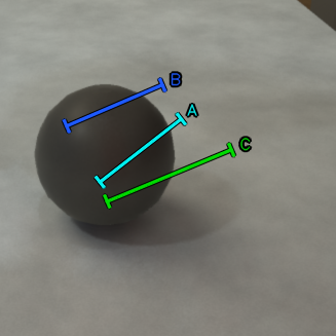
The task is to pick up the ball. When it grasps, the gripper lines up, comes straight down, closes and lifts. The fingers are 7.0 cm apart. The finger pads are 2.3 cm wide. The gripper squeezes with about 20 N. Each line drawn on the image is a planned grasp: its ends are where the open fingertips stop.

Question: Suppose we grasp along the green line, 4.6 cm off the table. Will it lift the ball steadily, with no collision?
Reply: No
